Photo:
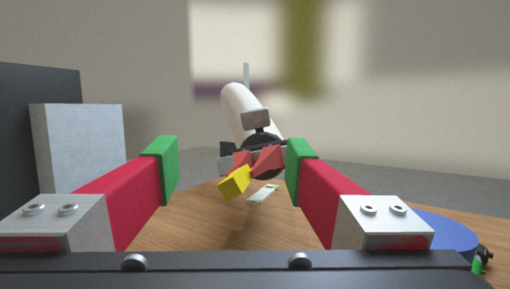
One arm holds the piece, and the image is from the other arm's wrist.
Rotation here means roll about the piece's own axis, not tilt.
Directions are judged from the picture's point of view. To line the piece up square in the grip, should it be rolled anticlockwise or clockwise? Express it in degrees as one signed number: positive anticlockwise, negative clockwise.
-19

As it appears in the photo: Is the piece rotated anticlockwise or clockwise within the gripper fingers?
anticlockwise

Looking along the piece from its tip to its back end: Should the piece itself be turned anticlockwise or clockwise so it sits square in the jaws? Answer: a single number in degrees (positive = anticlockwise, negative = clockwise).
-19

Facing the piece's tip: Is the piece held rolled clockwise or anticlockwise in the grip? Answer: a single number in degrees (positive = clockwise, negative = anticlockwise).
-19
